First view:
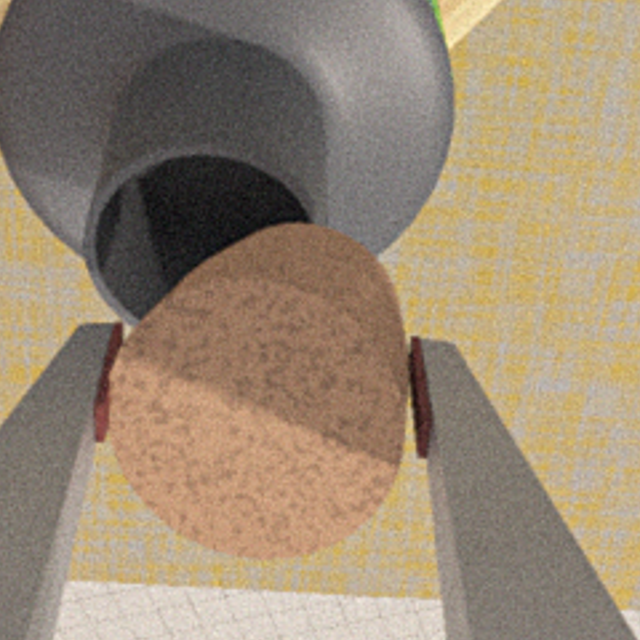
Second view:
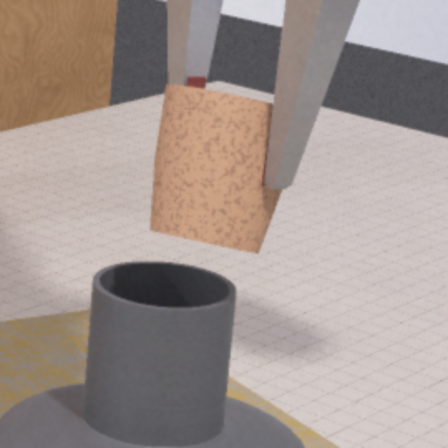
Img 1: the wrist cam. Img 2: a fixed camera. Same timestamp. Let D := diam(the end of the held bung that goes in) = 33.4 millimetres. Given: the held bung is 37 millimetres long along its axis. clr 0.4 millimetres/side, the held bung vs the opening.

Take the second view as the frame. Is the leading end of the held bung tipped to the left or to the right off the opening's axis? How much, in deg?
7.0° left
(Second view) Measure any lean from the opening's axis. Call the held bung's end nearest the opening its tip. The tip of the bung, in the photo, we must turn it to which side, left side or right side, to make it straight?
right
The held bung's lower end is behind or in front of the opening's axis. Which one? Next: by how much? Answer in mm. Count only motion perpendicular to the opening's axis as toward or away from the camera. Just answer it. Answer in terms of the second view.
11.9 mm in front
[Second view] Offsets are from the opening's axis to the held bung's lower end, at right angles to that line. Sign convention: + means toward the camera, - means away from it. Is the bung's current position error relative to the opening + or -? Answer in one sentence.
The error is +.
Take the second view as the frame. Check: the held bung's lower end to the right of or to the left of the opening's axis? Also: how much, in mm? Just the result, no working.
9.1 mm right
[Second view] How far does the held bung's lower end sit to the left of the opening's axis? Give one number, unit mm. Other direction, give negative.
-9.1
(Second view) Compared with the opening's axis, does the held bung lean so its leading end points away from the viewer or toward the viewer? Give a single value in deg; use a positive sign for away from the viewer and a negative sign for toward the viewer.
-17.3
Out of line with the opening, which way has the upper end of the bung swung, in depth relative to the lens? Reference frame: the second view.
Away from the lens
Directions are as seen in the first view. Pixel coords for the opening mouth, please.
(206, 252)
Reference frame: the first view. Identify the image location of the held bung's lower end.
(303, 318)
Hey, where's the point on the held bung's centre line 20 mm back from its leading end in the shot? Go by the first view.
(278, 370)
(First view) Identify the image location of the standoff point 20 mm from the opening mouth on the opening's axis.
(196, 331)
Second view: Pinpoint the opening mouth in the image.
(164, 284)
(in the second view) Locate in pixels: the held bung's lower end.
(204, 242)
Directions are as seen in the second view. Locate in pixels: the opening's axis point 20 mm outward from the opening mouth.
(171, 211)
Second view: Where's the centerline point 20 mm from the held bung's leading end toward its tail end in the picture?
(220, 164)
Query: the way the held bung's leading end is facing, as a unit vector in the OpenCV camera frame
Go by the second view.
[-0.21, 0.98, 0.01]
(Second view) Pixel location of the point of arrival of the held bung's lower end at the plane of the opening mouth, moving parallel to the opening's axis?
(198, 303)
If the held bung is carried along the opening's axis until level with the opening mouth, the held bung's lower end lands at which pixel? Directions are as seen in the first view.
(303, 254)
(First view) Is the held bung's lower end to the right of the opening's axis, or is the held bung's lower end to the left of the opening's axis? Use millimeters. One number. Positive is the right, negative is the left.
+14.9
